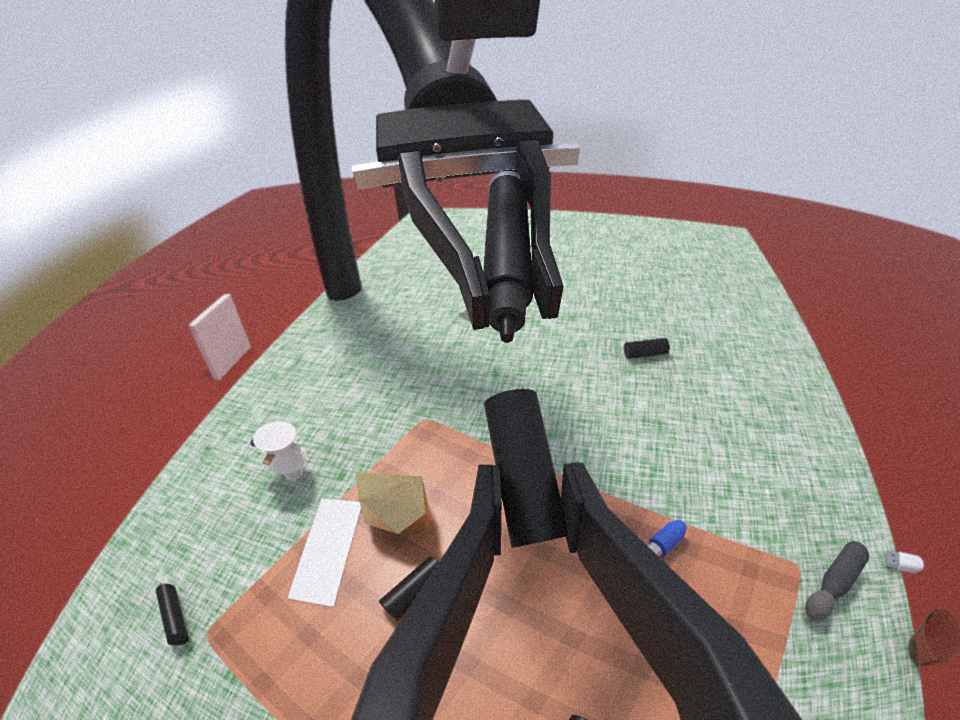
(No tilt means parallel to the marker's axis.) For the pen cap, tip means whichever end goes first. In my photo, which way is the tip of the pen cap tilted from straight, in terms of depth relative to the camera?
Toward the camera
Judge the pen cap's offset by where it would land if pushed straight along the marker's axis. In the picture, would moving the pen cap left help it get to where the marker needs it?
Yes
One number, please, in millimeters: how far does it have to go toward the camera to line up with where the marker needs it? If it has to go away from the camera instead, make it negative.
+3 mm
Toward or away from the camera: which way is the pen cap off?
Away from the camera
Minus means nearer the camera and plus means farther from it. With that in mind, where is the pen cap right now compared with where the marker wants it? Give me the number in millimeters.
+3 mm
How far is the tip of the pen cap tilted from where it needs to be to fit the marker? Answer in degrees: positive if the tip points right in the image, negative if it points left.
-12°
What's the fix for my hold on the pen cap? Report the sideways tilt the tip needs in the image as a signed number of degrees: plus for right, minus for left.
12°
